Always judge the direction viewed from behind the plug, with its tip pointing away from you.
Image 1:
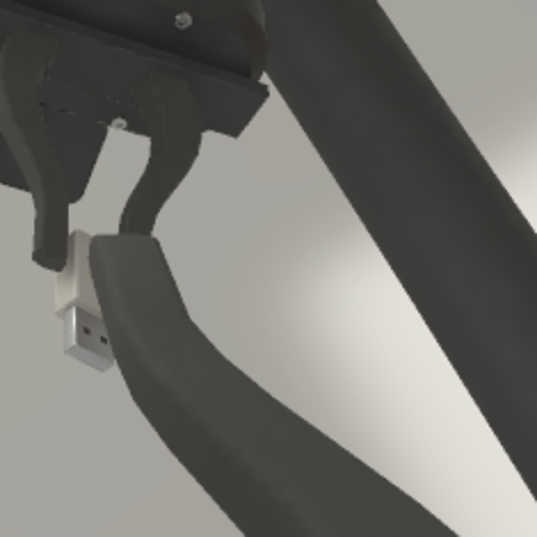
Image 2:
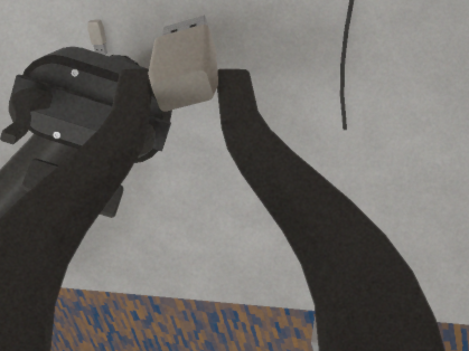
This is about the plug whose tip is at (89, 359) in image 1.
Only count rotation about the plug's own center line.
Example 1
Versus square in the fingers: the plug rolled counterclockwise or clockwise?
Counterclockwise

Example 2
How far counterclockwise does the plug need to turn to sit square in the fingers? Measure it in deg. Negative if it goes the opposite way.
-17
